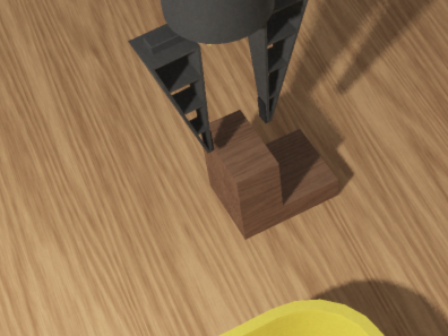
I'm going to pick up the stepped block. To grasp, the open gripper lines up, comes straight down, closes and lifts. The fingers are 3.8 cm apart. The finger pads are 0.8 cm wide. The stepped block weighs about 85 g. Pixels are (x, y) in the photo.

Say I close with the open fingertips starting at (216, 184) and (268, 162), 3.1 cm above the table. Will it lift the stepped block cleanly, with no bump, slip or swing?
Yes
